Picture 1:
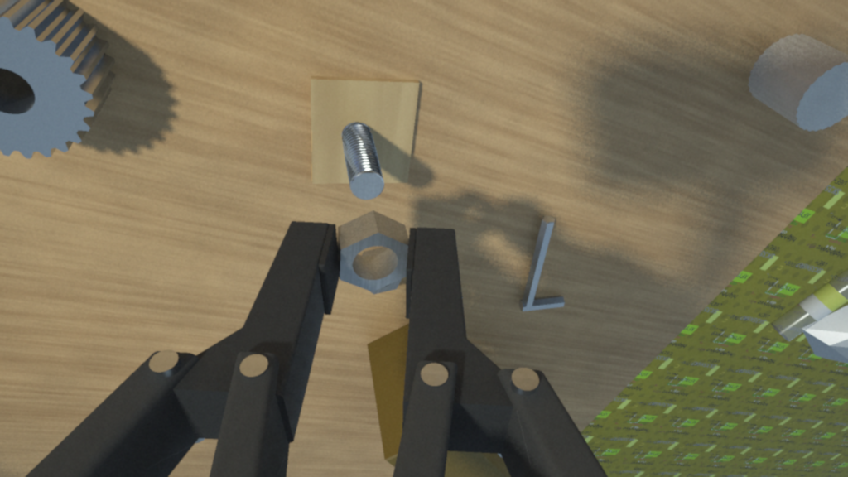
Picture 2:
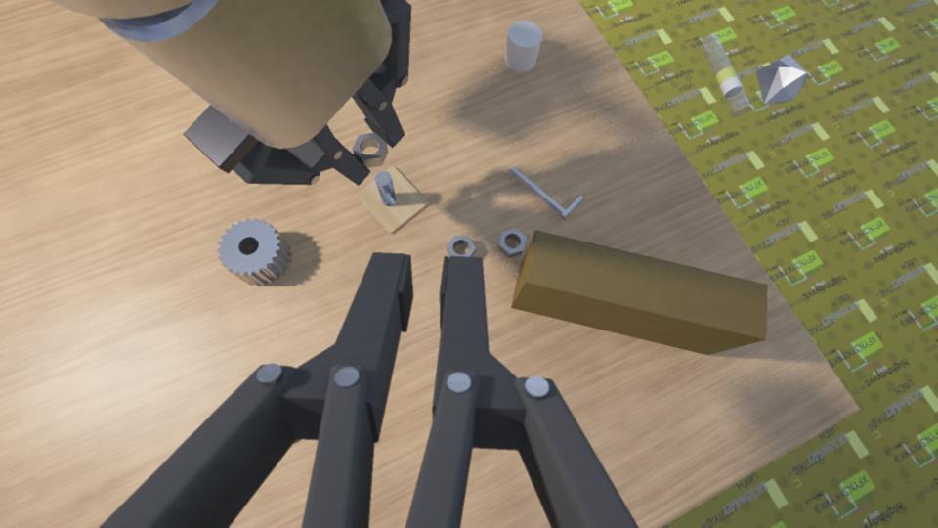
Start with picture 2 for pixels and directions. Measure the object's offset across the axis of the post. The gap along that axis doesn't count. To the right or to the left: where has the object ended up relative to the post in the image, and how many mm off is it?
To the left, 2.9 mm
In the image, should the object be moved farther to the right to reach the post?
Yes
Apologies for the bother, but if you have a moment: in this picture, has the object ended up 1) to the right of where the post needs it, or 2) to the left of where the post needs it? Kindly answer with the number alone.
2
